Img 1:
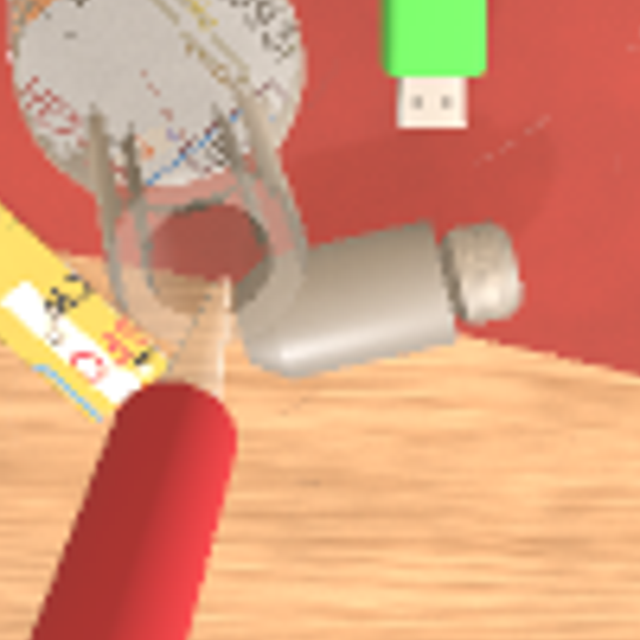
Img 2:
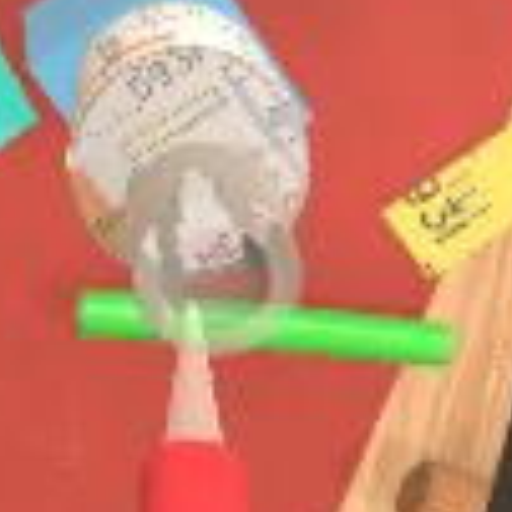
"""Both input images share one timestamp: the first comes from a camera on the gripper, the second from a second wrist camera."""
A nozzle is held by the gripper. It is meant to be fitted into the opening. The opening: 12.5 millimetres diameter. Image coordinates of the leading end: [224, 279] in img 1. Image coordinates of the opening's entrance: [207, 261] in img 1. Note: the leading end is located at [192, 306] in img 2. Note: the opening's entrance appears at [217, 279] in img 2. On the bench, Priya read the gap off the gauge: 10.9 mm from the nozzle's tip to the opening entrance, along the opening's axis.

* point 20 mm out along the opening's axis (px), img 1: [232, 364]
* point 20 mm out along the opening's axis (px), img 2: [232, 341]
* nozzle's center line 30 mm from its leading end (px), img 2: [193, 489]
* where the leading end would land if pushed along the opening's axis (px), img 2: [186, 275]
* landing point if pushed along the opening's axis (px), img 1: [211, 227]
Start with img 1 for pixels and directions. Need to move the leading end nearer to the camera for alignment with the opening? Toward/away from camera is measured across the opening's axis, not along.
no
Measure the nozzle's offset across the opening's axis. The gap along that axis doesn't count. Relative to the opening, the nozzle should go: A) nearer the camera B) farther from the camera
B
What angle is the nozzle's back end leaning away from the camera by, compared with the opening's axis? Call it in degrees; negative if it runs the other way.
-5
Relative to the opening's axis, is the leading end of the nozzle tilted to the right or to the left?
right
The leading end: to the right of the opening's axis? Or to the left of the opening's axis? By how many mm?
right, 1.1 mm
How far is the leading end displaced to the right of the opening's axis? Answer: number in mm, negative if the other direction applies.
1.1
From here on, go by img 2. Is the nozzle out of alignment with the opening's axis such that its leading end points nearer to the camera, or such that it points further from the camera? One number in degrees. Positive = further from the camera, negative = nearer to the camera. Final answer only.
-13
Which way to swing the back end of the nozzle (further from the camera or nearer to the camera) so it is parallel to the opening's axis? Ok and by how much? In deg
nearer, 13 degrees
